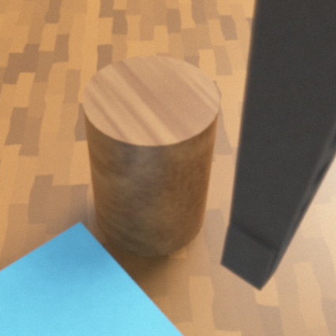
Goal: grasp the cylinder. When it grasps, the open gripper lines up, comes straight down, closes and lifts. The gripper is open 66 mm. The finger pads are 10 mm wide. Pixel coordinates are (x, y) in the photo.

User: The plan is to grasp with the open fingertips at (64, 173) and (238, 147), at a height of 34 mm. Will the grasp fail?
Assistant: No.
